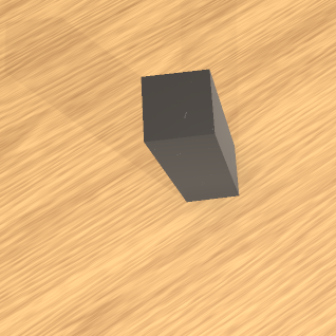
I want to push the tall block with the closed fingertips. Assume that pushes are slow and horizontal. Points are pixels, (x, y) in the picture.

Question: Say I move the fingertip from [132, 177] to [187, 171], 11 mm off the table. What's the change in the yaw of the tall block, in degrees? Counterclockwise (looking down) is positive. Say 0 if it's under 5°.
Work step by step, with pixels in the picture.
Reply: In the picture, it goes mostly right.
The center of mass is at [196, 144]. Projected to the push's height, it's at [208, 168].
The push's line passes through the center of mass.
Pushing right, through the center of mass, slides it with almost no turn.
Answer: 0
